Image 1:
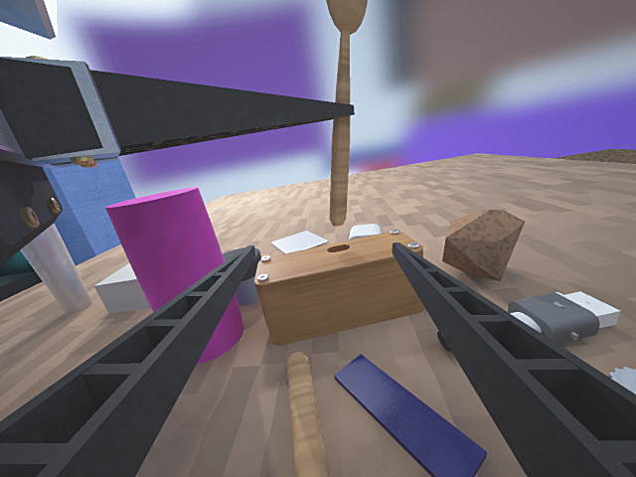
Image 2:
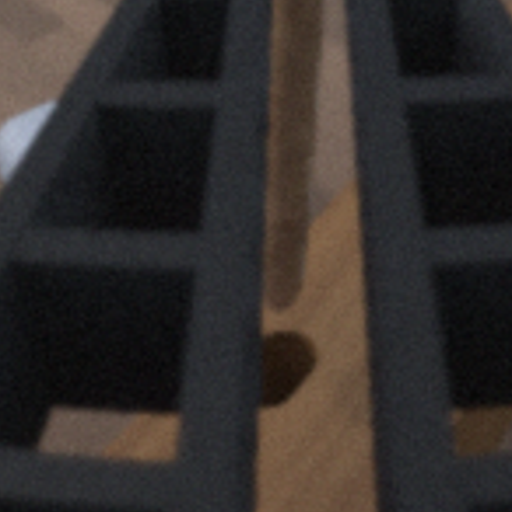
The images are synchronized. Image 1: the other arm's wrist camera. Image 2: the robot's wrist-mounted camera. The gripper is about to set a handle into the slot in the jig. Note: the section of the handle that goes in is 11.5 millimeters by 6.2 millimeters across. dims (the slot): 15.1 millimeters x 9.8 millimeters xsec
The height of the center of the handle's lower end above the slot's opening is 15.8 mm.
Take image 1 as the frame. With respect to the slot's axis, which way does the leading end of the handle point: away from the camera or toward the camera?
toward
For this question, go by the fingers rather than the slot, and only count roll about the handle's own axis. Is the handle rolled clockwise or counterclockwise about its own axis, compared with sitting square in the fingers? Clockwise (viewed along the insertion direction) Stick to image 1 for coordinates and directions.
clockwise
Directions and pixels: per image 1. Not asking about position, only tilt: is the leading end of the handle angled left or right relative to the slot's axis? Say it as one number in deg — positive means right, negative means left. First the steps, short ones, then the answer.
Leading end at [337, 225]
50 mm back along its center line: [341, 139]
If it were straight, that would be at [324, 140]
The difference has a component of 16.4 px right
At about 1.8 px/mm, that's 16.4 / 1.8 = 9.1 mm
Its back end leans asin(9.1 / 50) = 10° that way, so its leading end points left
So: -10
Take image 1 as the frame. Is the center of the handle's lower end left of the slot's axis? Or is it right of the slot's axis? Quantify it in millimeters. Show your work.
Leading end at [337, 225], slot at [338, 248]
Gap along the axis ≈ 15.8 mm
Pushed straight in, it lands at [341, 248]
Its miss has a component of 2.7 px right
Scale that way ≈ 1.55 px/mm
Offset = 2.7 / 1.55 = 1.7 mm
So: 1.7 mm right
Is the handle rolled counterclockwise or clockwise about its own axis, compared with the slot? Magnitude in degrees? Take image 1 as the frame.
26 deg counterclockwise
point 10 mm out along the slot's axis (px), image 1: [336, 234]
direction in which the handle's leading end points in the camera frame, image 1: [-0.01, 0.95, 0.31]
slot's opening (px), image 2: [274, 368]
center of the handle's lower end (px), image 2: [279, 295]
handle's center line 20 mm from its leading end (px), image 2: [286, 173]
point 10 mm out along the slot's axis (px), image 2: [270, 327]
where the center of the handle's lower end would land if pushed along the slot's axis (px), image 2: [284, 362]
